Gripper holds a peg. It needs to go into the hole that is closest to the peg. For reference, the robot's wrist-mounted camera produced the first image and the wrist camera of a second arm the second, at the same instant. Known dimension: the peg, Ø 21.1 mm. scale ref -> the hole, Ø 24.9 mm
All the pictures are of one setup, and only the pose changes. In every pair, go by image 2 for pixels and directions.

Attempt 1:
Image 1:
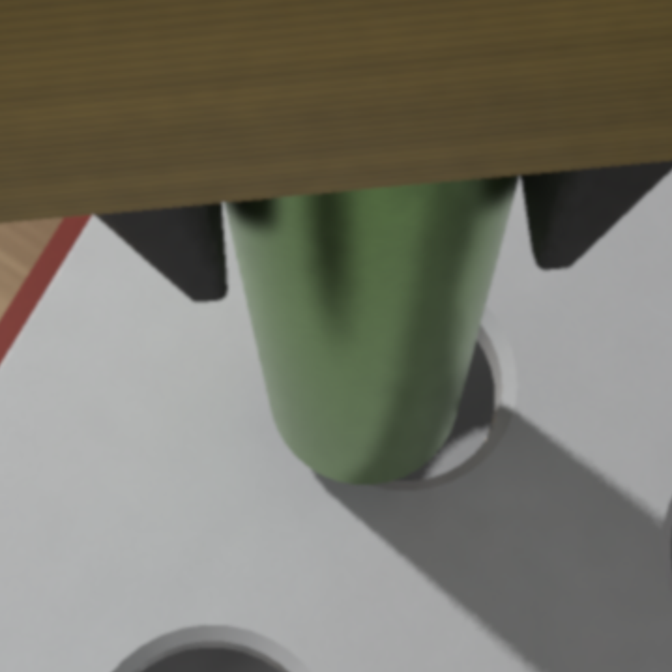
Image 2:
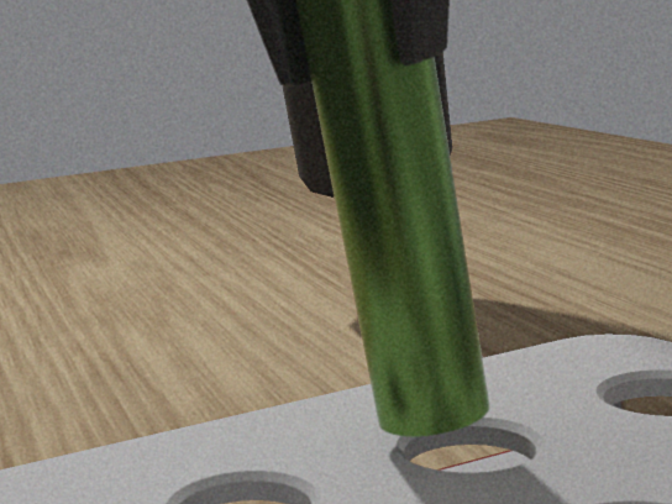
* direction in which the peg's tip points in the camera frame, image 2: [0.22, 0.92, 0.32]

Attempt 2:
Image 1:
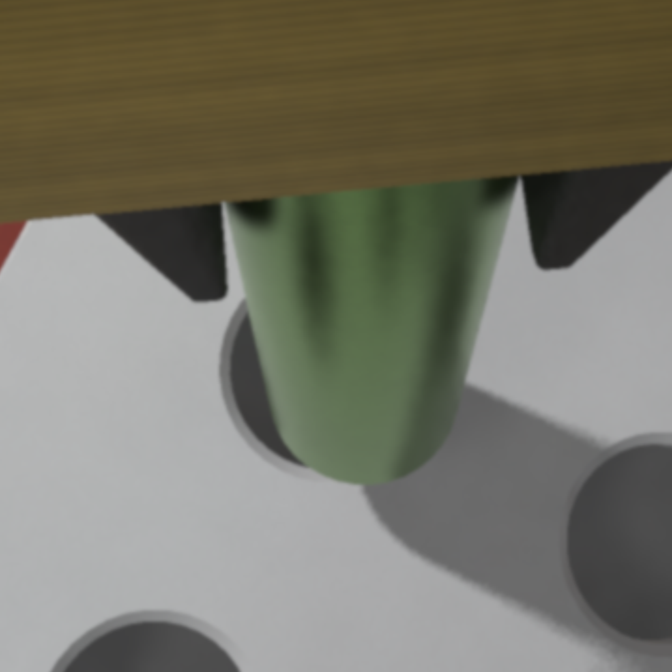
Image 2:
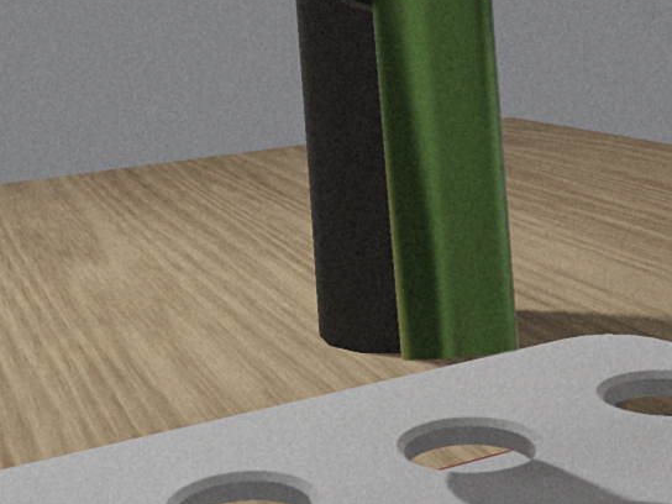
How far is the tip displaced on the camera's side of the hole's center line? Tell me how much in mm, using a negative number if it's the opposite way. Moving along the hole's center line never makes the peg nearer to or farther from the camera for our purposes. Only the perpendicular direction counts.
3.2
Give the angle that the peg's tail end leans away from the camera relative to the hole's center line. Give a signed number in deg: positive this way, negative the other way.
16
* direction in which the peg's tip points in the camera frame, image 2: [0.10, 0.99, 0.08]
